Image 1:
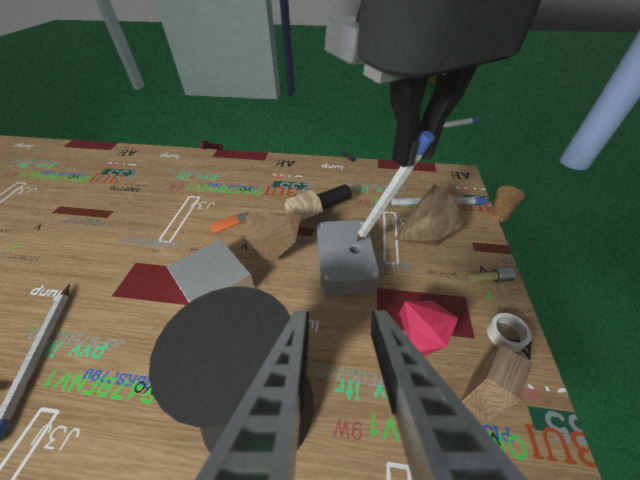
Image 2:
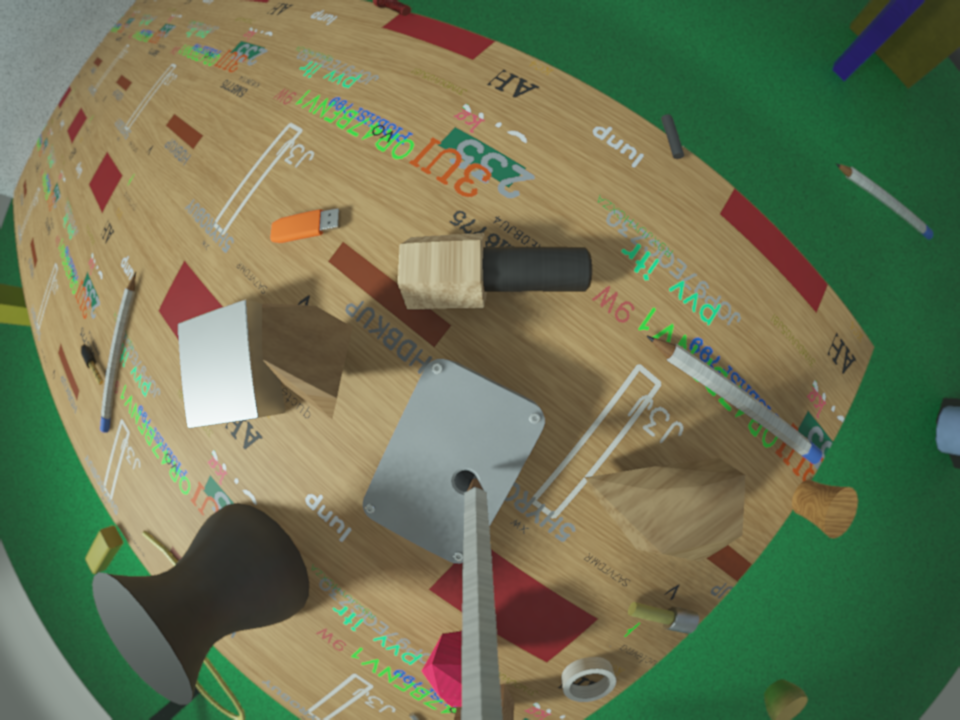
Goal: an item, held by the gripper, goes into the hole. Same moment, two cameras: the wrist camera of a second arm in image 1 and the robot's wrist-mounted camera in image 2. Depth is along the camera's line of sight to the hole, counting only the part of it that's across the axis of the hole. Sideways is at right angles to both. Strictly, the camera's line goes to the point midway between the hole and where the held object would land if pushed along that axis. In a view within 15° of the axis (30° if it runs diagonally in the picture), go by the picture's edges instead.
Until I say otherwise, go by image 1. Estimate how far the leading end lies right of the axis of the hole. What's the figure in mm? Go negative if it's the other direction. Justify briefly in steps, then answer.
Leading end at (357, 241), hole at (355, 248)
Gap along the axis ≈ 5.6 mm
Pushed straight in, it lands at (356, 244)
Its miss has a component of 1.2 px right
Scale that way ≈ 0.9 px/mm
Offset = 1.2 / 0.9 = 1.3 mm
Answer: +1.3
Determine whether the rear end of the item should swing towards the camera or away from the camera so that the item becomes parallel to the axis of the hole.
away
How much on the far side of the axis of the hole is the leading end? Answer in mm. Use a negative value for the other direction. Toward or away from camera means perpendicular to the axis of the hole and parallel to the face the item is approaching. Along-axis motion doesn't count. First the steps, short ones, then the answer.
Image 1: leading end at (357, 241), hole at (355, 248)
Image 2: leading end at (475, 476), hole at (465, 481)
Let g be the gap along the axis, d the offset away from image 1's camera, and s the offset to the right in image 1
s ≈ 1.3 mm
In image 1 it looks 8.8 mm out along the axis: 0.67 g + 0.74 d = 8.8
In image 2 it looks -4.1 mm out along the axis: 0.31 g - 0.92 d + 0.25 s = -4.1
Solving: g = 5.7 mm, d = 6.7 mm
Answer: +6.7
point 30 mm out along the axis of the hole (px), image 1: (357, 229)
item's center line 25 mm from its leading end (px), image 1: (365, 229)
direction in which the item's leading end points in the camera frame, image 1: [-0.24, 0.51, 0.82]
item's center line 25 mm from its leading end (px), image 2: (476, 510)
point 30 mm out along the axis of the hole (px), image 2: (455, 502)
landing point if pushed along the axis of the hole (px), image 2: (476, 473)
